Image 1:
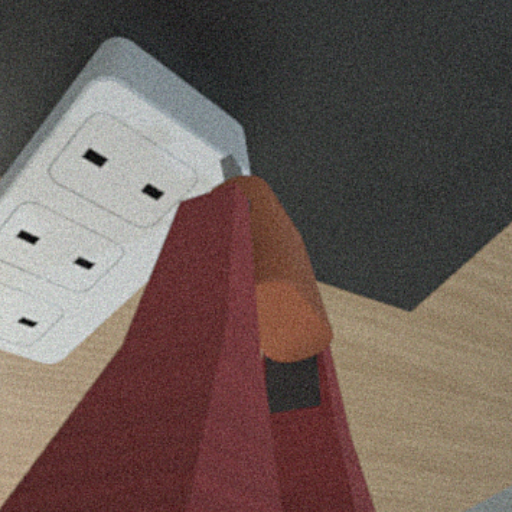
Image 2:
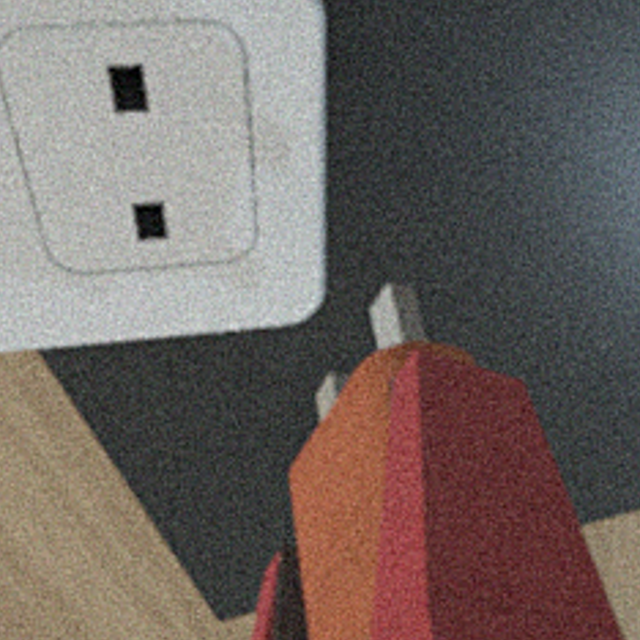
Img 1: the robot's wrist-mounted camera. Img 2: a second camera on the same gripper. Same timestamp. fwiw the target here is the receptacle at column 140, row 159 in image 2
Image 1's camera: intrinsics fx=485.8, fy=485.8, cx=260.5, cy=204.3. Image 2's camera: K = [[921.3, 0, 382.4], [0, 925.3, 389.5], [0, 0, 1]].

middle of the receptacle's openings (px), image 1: (124, 175)
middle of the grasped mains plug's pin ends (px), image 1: (246, 186)
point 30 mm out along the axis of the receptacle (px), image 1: (114, 238)
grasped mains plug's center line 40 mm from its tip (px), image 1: (274, 294)
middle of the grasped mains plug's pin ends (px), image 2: (361, 341)
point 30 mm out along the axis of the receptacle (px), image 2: (143, 295)
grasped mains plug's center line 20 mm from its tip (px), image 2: (382, 448)
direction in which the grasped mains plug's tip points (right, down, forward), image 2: [-0.17, -0.80, 0.57]
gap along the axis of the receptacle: 17 mm
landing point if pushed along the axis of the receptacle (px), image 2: (344, 273)
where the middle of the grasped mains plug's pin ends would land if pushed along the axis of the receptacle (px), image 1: (242, 155)
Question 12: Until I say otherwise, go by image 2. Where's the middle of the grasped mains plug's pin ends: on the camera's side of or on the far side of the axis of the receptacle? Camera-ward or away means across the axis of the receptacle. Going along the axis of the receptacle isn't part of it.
far side
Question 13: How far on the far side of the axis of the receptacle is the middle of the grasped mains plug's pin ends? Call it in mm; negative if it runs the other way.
27
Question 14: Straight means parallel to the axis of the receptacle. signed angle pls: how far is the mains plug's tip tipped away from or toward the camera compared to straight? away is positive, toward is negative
-7.1°
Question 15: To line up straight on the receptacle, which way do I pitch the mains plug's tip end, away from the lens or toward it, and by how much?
Away from the lens, 7.1°
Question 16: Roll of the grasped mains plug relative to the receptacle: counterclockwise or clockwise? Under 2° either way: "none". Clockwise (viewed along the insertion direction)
clockwise
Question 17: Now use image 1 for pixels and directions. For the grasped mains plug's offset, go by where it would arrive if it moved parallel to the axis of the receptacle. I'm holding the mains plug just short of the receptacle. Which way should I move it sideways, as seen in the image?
Left.
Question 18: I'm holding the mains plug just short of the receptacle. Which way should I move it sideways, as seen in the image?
Left.
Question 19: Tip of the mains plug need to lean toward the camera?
No
